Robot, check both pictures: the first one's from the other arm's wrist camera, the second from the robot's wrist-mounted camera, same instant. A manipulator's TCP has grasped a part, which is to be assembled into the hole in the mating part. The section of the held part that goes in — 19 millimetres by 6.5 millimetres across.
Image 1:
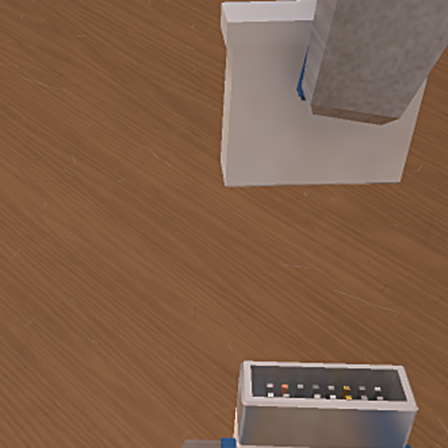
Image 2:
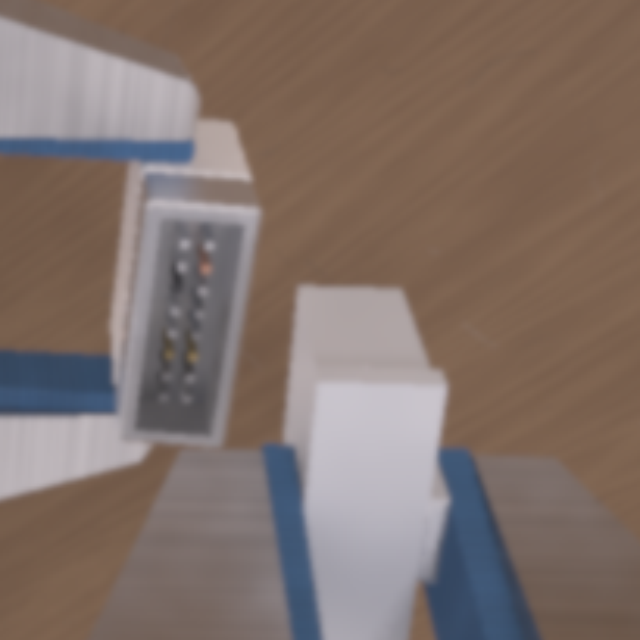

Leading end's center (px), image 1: [307, 173]
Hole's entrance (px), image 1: [326, 382]
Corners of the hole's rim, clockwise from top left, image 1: [250, 365], [397, 369], [407, 401], [252, 396]
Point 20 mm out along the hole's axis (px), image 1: [357, 235]
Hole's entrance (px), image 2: [187, 331]
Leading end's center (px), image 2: [334, 417]
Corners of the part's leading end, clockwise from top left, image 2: [297, 284], [400, 286], [367, 538], [273, 534]
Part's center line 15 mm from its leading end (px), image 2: [360, 536]
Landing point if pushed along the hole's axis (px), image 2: [289, 279]
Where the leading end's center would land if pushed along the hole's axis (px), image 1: [281, 347]
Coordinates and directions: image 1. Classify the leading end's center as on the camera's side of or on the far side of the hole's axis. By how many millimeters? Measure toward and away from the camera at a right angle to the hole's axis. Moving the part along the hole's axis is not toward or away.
Far side, 6.4 mm
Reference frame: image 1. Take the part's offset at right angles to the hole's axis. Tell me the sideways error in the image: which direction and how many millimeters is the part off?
Left, 6.6 mm
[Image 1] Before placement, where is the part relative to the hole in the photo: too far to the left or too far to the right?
It's too far to the left.
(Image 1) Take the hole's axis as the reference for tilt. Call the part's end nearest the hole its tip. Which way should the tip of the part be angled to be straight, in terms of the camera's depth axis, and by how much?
Toward the camera, 3°
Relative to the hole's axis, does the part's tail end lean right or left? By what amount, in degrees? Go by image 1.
Right, 1 deg
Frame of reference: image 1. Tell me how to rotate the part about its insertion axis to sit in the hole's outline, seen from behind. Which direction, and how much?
Clockwise, 4 degrees
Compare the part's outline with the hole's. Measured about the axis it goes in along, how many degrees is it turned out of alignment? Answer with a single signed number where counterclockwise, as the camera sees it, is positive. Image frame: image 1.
+4 degrees
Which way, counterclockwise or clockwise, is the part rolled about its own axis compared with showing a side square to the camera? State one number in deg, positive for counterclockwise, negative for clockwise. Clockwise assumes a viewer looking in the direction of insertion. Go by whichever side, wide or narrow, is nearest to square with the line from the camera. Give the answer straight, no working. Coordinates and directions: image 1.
13
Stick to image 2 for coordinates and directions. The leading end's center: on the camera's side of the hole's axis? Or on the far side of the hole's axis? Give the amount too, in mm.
Camera's side, 2.2 mm
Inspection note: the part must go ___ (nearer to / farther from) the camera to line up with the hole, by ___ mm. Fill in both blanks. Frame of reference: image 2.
Farther from, 2.2 mm
